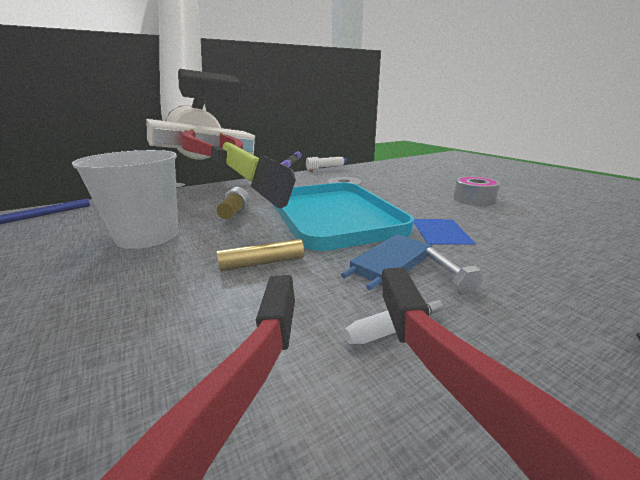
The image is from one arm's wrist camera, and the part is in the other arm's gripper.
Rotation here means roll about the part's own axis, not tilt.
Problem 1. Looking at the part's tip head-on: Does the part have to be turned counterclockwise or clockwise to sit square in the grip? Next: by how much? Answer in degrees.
counterclockwise, 12°
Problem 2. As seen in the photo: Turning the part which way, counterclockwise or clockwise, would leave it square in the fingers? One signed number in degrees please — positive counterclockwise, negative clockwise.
12
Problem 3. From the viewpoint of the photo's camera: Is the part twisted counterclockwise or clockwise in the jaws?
clockwise
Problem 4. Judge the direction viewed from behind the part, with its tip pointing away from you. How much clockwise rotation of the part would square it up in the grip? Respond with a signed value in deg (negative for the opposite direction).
12
